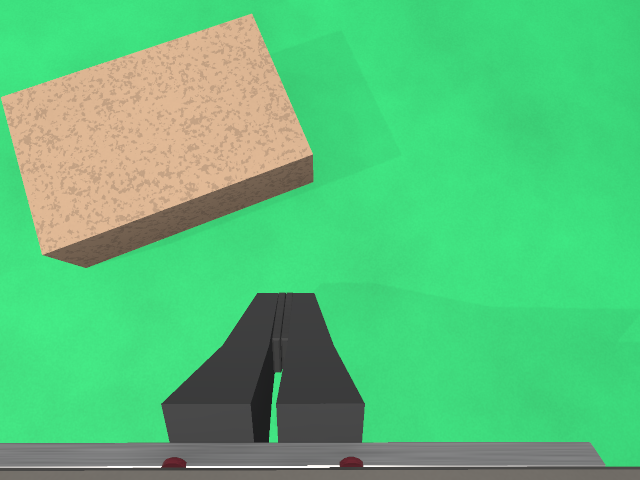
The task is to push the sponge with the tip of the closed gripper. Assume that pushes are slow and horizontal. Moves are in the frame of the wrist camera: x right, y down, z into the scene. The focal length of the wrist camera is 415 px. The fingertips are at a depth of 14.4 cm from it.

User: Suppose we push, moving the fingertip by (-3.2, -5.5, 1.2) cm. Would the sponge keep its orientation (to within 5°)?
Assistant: No
